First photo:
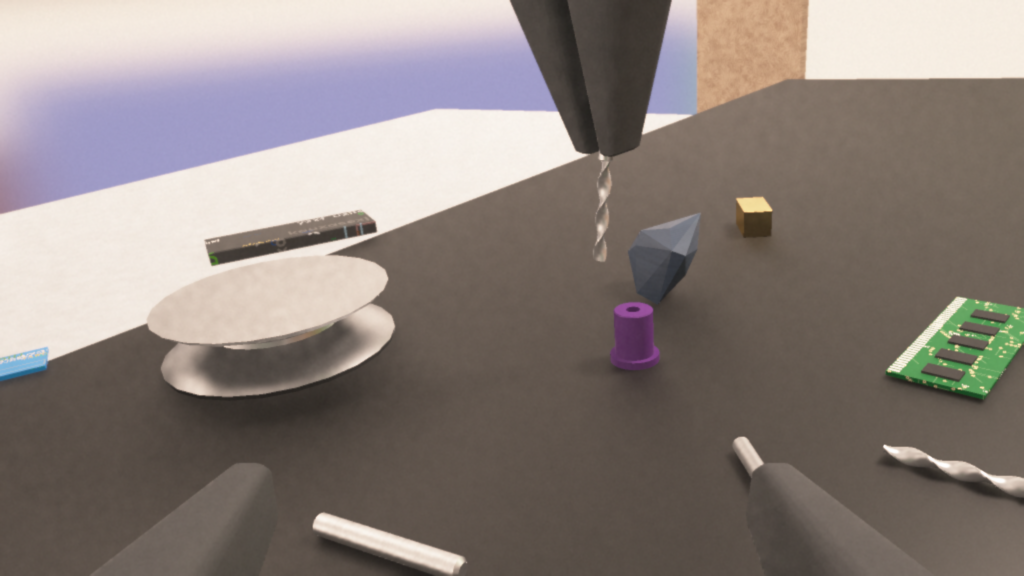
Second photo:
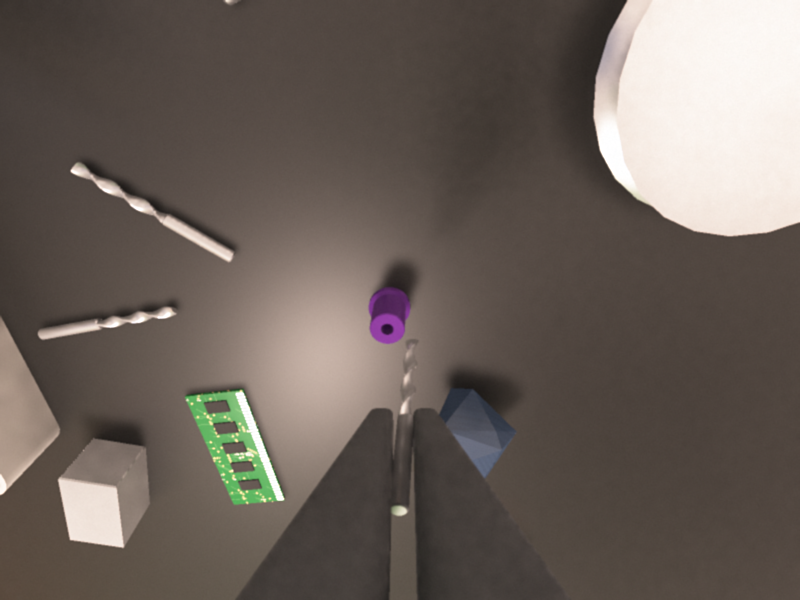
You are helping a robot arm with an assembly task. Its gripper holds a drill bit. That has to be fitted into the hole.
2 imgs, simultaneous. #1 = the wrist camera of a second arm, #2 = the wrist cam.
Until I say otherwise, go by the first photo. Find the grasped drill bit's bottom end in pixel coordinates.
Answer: (599, 260)
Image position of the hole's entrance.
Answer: (633, 309)
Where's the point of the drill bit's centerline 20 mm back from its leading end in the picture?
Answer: (602, 207)
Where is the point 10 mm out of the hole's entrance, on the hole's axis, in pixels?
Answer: (632, 284)
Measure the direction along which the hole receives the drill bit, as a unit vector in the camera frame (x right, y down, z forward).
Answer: [0.09, 0.93, 0.36]
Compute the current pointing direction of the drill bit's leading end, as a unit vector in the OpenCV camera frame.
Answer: [-0.03, 0.95, 0.32]
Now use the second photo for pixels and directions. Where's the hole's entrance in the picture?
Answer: (387, 329)
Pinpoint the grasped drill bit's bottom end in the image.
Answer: (412, 341)
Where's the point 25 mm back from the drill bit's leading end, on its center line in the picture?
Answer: (408, 389)
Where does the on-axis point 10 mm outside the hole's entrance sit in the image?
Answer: (385, 342)
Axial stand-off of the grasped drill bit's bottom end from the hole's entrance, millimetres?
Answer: 19 mm
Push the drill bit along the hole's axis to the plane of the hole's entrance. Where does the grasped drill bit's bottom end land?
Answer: (412, 316)
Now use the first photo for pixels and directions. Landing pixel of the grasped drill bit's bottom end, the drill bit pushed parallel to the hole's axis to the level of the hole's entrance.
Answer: (601, 307)
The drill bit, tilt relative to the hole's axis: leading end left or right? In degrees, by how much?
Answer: 6° left
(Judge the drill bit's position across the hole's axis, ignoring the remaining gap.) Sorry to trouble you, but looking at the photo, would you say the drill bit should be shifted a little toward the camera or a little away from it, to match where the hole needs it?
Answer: toward
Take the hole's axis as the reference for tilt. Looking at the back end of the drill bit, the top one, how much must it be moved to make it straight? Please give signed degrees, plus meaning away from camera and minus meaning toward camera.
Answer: -3°
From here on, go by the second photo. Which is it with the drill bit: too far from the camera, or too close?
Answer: Too close to the camera, 7 mm.
